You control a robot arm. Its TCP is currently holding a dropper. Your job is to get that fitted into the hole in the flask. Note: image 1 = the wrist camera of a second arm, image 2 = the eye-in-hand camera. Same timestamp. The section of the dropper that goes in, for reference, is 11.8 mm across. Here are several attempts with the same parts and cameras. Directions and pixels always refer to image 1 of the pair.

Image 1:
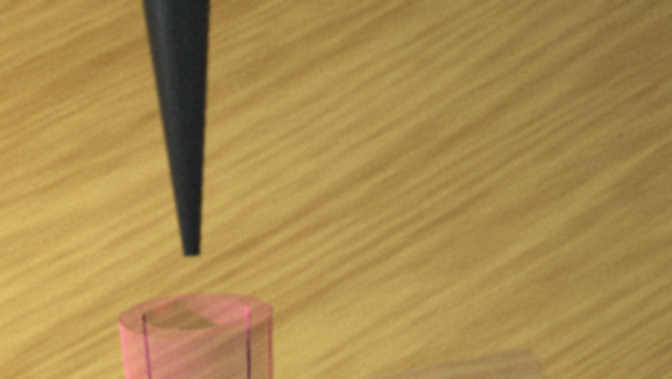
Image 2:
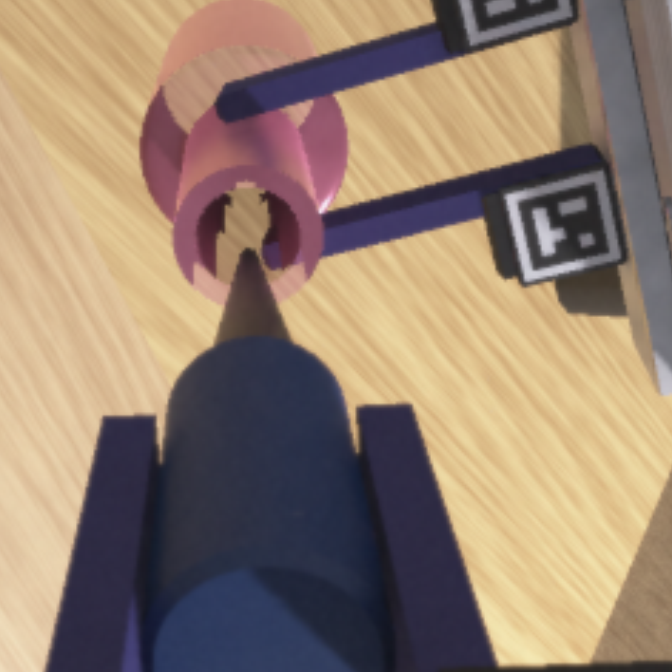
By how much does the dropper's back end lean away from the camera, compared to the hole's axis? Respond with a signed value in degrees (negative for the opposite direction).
0
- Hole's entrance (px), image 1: [195, 312]

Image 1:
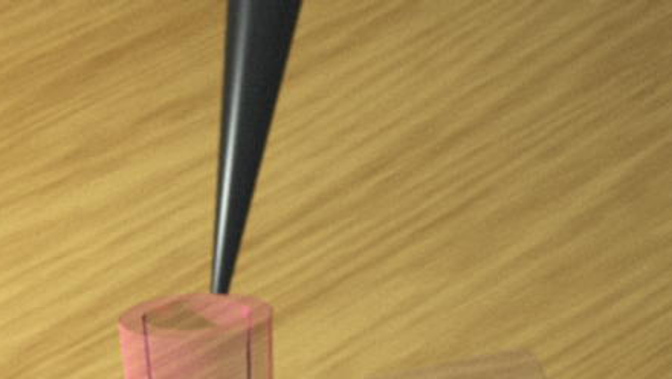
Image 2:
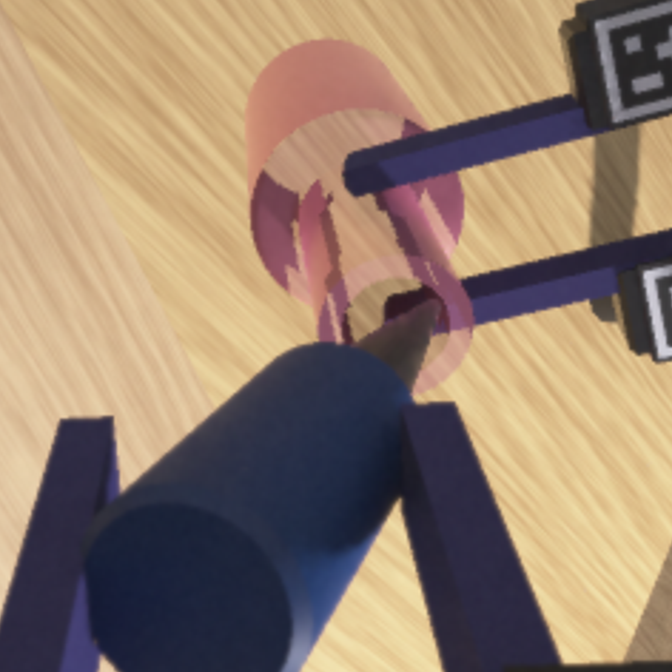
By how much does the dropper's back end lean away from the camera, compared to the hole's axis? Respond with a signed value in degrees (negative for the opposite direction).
18
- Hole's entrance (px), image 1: [195, 312]

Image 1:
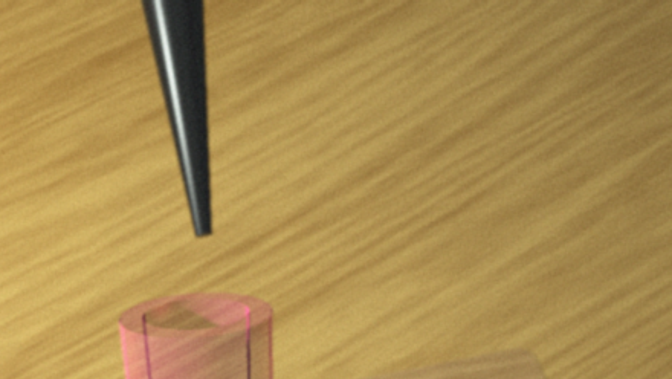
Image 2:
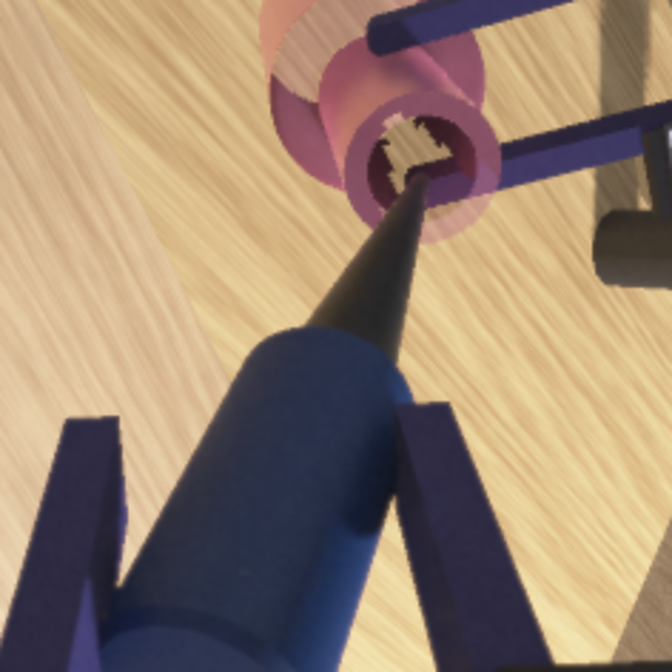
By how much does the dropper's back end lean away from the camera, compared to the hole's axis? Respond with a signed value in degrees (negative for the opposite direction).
20
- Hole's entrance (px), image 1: [195, 312]

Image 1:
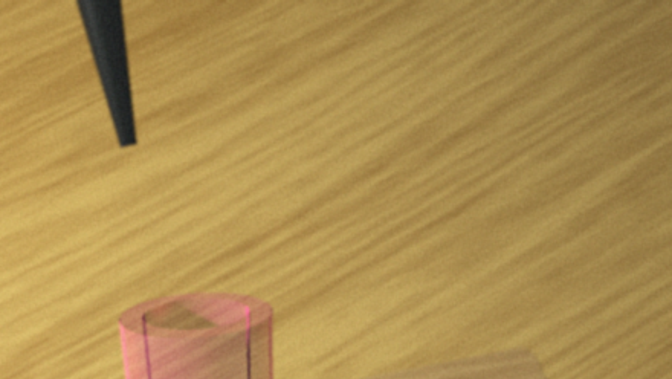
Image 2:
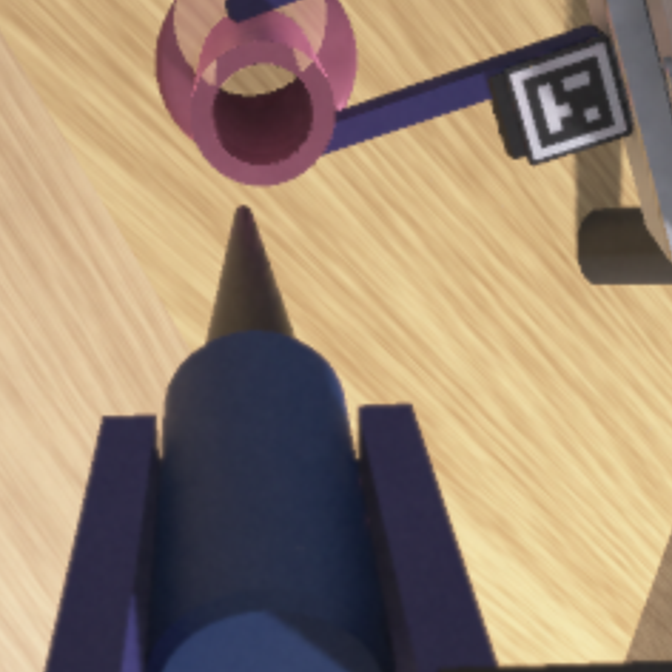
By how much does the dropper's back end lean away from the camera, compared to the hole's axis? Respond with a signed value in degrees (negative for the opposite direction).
2
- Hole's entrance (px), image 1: [195, 312]

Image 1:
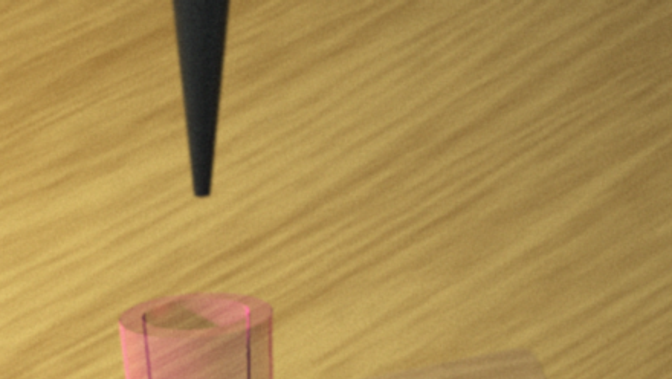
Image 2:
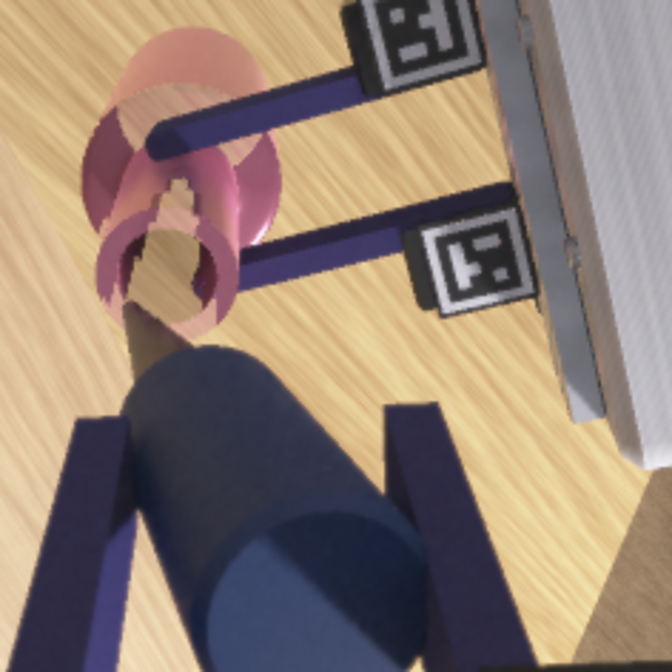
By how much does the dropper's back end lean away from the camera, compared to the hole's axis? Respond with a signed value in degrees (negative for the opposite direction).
-14
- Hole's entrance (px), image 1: [195, 312]
